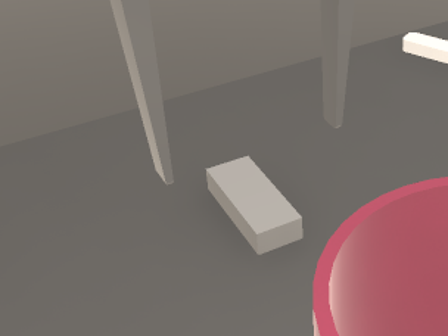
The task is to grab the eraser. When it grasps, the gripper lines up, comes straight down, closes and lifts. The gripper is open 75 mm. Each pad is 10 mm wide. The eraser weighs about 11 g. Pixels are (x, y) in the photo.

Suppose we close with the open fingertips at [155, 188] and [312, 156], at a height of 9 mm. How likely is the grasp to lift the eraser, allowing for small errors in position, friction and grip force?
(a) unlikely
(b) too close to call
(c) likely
b
